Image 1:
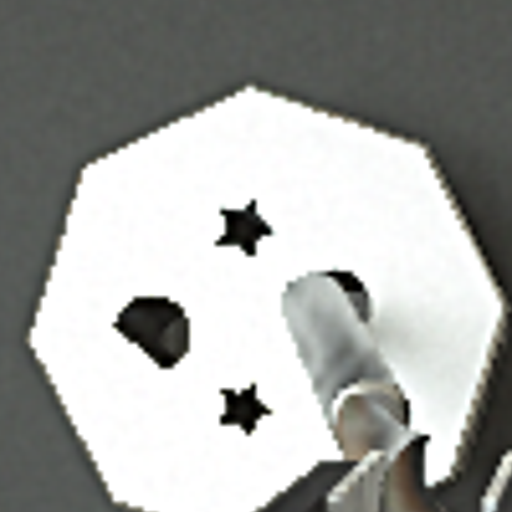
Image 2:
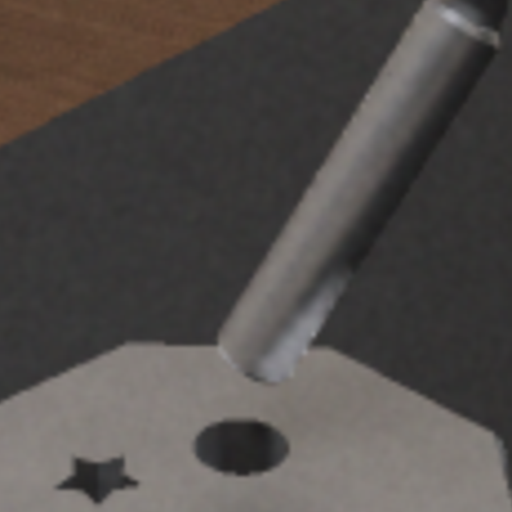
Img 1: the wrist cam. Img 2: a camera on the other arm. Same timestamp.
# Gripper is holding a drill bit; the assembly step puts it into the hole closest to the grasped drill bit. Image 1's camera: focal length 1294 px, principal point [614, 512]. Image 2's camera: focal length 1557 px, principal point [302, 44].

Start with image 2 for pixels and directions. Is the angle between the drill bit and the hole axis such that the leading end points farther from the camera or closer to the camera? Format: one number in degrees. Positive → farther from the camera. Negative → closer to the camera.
-5
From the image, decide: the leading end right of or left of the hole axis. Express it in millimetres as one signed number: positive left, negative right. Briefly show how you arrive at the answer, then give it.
Leading end at [248, 362], hole at [241, 446]
Gap along the axis ≈ 14.9 mm
Pushed straight in, it lands at [245, 455]
Its miss has a component of 4.5 px right
Scale that way ≈ 7.08 px/mm
Offset = 4.5 / 7.08 = 0.6 mm
Final answer: -0.6
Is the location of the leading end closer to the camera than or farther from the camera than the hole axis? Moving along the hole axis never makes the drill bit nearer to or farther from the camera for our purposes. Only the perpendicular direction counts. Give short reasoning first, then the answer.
Leading end at [248, 362], hole at [241, 446]
Gap along the axis ≈ 14.9 mm
Pushed straight in, it lands at [245, 455]
Its miss has a component of 8.8 px closer to the camera
Scale that way ≈ 4.16 px/mm
Offset = 8.8 / 4.16 = 2.1 mm
Final answer: Closer
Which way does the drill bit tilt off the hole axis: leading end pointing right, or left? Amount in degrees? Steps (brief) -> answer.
Leading end at [248, 362]
50 mm back along its center line: [441, 57]
If it were straight, that would be at [261, 14]
The difference has a component of 184.4 px right
At about 7.77 px/mm, that's 184.4 / 7.77 = 23.7 mm
Its rear end leans asin(23.7 / 50) = 28° that way, so its leading end points left
Final answer: 28° left
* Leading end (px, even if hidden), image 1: [312, 302]
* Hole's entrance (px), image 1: [334, 304]
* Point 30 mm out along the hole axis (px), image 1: [307, 281]
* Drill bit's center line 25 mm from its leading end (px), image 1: [335, 349]
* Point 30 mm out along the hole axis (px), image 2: [247, 255]
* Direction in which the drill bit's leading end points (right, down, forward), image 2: [-0.51, 0.83, 0.21]
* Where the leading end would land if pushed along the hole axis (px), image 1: [325, 313]
